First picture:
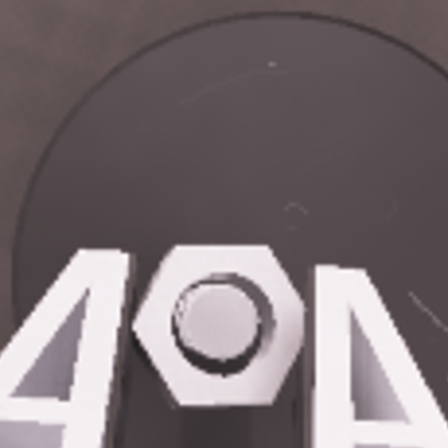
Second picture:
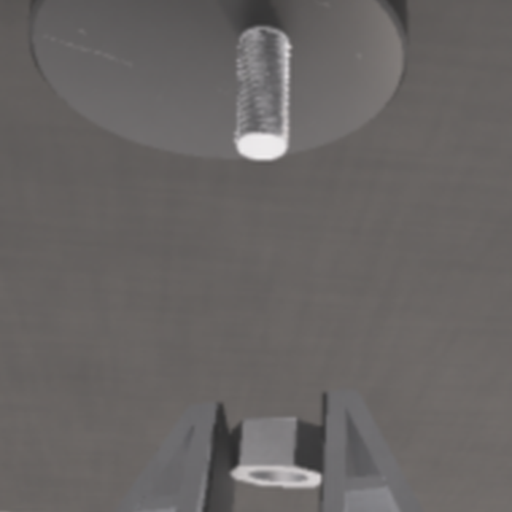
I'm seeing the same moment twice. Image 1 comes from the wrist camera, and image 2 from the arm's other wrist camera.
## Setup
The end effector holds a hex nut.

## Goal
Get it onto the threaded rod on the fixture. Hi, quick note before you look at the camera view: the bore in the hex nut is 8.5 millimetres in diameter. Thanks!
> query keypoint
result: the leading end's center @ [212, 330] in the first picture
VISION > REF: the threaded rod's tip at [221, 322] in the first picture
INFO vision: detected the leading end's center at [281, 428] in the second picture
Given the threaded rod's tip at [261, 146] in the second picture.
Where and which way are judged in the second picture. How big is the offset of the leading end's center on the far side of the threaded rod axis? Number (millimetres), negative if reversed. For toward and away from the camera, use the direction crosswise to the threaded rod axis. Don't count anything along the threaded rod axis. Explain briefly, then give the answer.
Leading end at [281, 428], threaded rod at [261, 146]
Gap along the axis ≈ 46.1 mm
Pushed straight on, it lands at [286, 145]
Its miss has a component of 2.3 px toward the camera
Scale that way ≈ 3.48 px/mm
Offset = 2.3 / 3.48 = 0.7 mm
Answer: -0.7
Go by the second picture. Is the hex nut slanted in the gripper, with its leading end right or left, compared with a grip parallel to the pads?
right
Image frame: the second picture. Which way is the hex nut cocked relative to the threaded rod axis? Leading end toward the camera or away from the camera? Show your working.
If it were straight, the hex nut would be seen about 70° from end-on
It's seen about 77° from end-on
Its tail end leans 77 - 70 = 7° away from the camera, so its leading end points toward the camera
Answer: toward
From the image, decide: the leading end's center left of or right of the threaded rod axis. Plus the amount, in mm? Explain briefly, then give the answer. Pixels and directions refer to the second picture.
Leading end at [281, 428], threaded rod at [261, 146]
Gap along the axis ≈ 46.1 mm
Pushed straight on, it lands at [286, 145]
Its miss has a component of 25.3 px right
Scale that way ≈ 6.54 px/mm
Offset = 25.3 / 6.54 = 3.9 mm
Answer: right, 3.9 mm
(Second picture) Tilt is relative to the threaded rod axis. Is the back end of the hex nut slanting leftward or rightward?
It slants leftward.
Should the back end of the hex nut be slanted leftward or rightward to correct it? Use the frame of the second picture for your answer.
It should be slanted rightward.
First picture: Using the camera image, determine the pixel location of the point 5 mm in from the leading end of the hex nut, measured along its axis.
[220, 325]
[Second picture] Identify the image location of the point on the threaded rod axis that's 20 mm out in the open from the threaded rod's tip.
[258, 263]
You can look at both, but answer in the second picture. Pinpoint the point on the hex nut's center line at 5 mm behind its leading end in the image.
[278, 463]
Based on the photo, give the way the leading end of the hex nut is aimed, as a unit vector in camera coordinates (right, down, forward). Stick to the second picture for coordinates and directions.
[0.05, -0.96, 0.27]
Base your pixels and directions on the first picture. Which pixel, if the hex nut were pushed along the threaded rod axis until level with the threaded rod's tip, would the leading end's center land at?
[183, 319]
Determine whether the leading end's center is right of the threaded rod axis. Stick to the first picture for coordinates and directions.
no
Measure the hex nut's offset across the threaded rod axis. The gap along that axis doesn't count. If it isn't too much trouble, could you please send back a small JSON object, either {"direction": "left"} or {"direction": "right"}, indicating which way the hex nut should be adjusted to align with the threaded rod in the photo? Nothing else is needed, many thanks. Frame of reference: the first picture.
{"direction": "right"}
